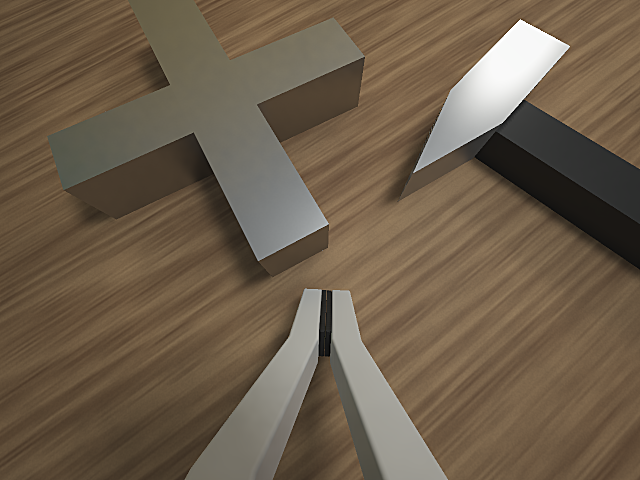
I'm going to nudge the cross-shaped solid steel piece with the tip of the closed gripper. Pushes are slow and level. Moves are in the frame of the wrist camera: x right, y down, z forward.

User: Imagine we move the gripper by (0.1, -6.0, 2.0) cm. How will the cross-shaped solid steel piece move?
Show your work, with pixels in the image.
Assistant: The push goes from (326, 301) to (327, 168).
In the image, it goes mostly up.
The center of mass is at (224, 119). Projected to the push's height, it's at (228, 127).
The push's line passes right of the center of mass.
Pushing up, right of the center of mass, turns it counterclockwise.
Answer: It slides, and turns counterclockwise by about 20° (seen from above).

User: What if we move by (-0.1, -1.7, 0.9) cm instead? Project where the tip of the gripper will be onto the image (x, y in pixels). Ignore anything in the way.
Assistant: (323, 258)
